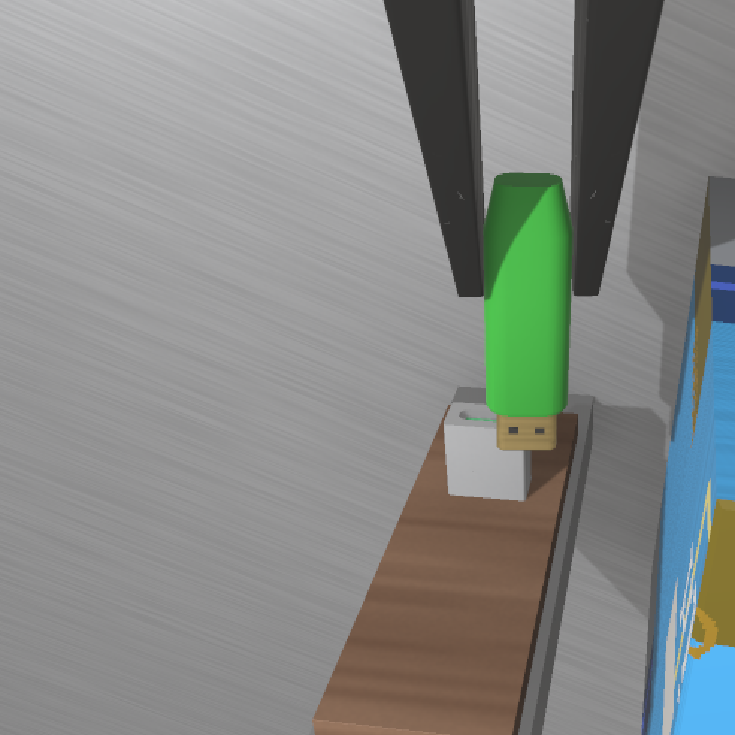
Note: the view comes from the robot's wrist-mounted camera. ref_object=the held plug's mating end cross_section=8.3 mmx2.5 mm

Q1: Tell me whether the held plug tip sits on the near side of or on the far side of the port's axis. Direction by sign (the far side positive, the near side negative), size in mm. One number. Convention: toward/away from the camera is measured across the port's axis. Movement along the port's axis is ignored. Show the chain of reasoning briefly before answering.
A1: Leading end at (526, 446), port at (487, 416)
Gap along the axis ≈ 1.2 mm
Pushed straight in, it lands at (526, 453)
Its miss has a component of 38.9 px to the near side
Scale that way ≈ 3.78 px/mm
Offset = 38.9 / 3.78 = 10.3 mm
=> -10.3
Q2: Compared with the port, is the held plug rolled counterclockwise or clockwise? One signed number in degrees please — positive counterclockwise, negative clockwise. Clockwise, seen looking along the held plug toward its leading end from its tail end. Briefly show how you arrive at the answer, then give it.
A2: Across its leading end, its midline runs from (497, 446) to (555, 446)
Matched to the port, that would run from (497, 444) to (555, 449)
So it's rolled about 9° counterclockwise
=> 9
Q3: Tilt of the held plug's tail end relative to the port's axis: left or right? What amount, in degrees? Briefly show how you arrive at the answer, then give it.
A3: Leading end at (526, 446)
30 mm back along its center line: (528, 241)
If it were straight, that would be at (523, 244)
The difference has a component of 5.2 px right
At about 8.1 px/mm, that's 5.2 / 8.1 = 0.6 mm
Its tail end leans asin(0.6 / 30) = 1° that way, so its leading end points left
=> Right, 1°
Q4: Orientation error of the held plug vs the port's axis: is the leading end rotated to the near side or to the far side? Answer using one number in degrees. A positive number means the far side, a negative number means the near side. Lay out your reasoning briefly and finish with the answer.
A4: If it were straight, the held plug would be seen about 56° from end-on
It's seen about 58° from end-on
Its tail end leans 58 - 56 = 2° to the far side, so its leading end points to the near side
=> -2
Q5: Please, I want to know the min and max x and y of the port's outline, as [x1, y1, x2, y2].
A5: [458, 409, 516, 422]
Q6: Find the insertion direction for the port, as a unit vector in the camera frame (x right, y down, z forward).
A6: [0.00, 0.85, 0.53]
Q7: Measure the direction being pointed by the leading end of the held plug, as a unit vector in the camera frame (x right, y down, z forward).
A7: [-0.02, 0.87, 0.50]
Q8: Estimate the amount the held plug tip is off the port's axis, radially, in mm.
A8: 11.7 mm
